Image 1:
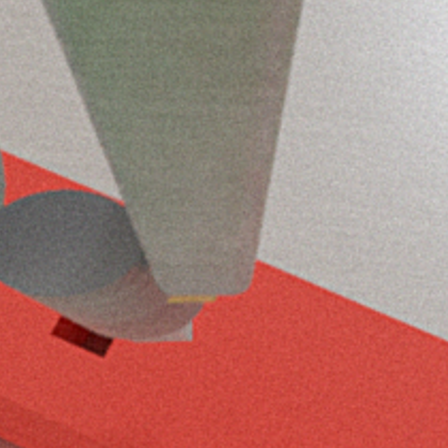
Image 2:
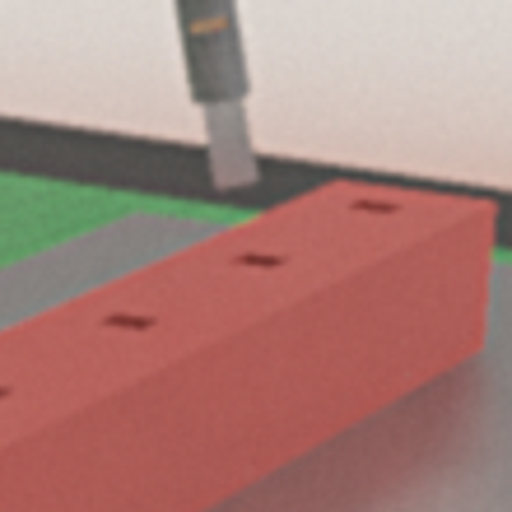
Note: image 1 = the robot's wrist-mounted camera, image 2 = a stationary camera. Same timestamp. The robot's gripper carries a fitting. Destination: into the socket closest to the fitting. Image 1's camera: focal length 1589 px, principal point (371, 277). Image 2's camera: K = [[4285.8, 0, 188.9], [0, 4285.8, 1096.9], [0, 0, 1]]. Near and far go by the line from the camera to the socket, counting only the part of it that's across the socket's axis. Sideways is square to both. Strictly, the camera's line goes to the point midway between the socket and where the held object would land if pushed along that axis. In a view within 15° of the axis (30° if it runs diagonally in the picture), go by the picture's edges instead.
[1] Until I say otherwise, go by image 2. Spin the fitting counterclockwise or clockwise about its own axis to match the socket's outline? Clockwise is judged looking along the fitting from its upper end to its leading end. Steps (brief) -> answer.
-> Across its leading end, its midline runs from (215, 187) to (257, 179)
Matched to the socket, that would run from (217, 185) to (256, 180)
So it's rolled about 25° counterclockwise
=> clockwise
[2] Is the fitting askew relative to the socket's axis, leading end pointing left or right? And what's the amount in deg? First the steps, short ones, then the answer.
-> Leading end at (236, 183)
20 mm back along its center line: (207, 13)
If it were straight, that would be at (245, 13)
The difference has a component of 38.6 px left
At about 8.48 px/mm, that's 38.6 / 8.48 = 4.6 mm
Its upper end leans asin(4.6 / 20) = 13° that way, so its leading end points right
=> 13° right
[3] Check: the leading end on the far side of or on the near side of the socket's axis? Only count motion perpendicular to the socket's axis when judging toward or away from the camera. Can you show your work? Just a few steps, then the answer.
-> Image 2: leading end at (236, 183), socket at (259, 260)
Image 1: leading end at (164, 313), socket at (91, 320)
Let g be the gap along the axis, d the offset away from image 2's camera, and s the offset to the right in image 2
s ≈ -3.2 mm
In image 2 it looks 8.9 mm out along the axis: 0.98 g + 0.21 d = 8.9
In image 1 it looks 6.0 mm across the axis (right is positive): -0.88 d + 0.48 s = 6.0
Solving: g = 10.9 mm, d = -8.6 mm
=> near side
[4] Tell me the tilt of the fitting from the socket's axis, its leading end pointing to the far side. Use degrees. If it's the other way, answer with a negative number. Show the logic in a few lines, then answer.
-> If it were straight, the fitting would be seen about 79° from end-on
It's seen about 84° from end-on
Its upper end leans 84 - 79 = 5° to the far side, so its leading end points to the near side
=> -5
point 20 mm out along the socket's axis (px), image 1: (52, 232)
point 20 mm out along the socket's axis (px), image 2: (268, 95)
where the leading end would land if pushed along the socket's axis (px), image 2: (231, 274)
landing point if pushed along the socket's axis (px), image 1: (178, 356)
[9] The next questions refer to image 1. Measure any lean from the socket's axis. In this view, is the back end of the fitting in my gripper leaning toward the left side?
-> Yes
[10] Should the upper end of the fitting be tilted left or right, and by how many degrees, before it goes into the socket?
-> Right, 10 degrees
